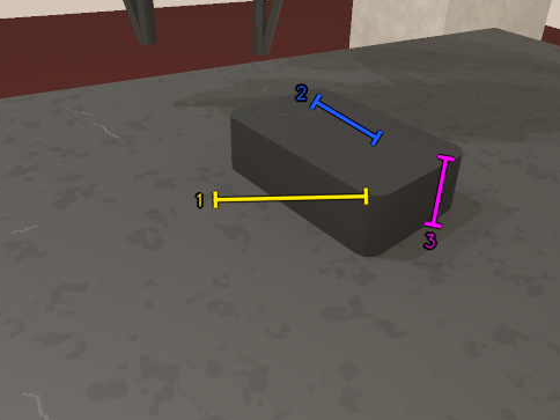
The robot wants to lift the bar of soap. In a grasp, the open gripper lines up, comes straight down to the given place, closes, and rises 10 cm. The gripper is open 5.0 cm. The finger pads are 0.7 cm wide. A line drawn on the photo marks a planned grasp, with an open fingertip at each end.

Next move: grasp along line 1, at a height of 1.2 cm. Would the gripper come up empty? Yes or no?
Yes
